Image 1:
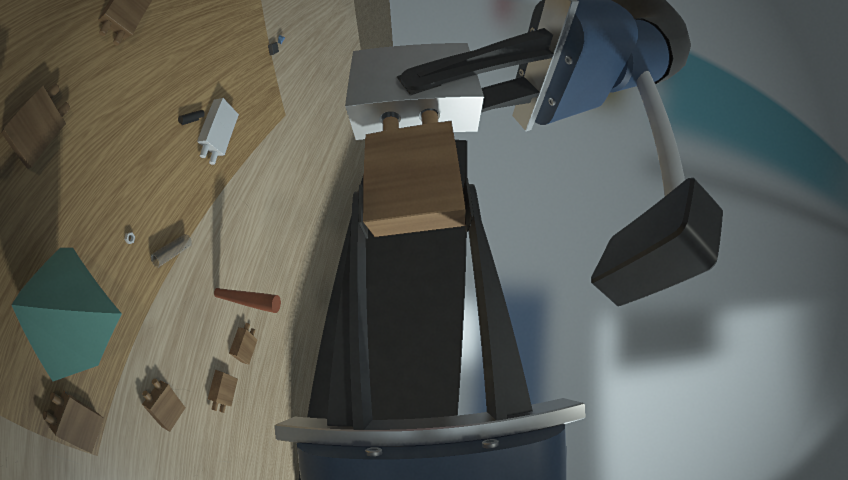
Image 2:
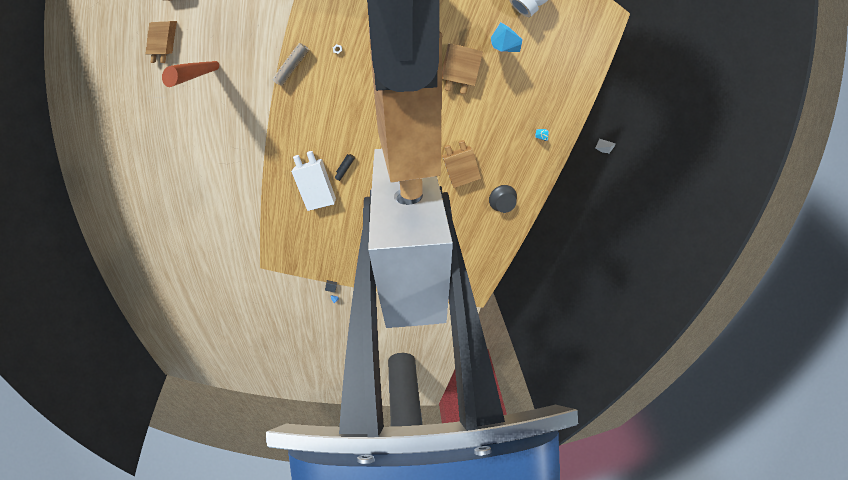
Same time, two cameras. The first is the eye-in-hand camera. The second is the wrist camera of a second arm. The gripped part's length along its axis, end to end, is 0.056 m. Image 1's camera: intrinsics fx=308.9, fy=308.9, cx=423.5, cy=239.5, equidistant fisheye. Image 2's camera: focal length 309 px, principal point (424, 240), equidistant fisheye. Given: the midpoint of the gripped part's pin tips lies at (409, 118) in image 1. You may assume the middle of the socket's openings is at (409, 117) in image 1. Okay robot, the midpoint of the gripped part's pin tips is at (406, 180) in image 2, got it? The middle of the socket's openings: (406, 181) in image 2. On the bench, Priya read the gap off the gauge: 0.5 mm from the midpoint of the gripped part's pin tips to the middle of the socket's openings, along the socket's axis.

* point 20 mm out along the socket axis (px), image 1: (411, 149)
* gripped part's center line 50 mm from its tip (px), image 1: (415, 210)
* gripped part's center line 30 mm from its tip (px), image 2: (402, 104)
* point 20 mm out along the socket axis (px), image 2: (404, 133)
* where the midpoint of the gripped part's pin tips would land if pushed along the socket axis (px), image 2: (406, 181)
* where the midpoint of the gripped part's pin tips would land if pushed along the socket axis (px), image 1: (409, 117)
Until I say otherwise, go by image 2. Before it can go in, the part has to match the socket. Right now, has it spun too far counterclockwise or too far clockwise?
counterclockwise
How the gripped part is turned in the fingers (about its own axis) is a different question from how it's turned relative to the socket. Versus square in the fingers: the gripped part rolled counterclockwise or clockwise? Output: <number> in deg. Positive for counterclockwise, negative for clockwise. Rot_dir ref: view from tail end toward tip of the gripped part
8
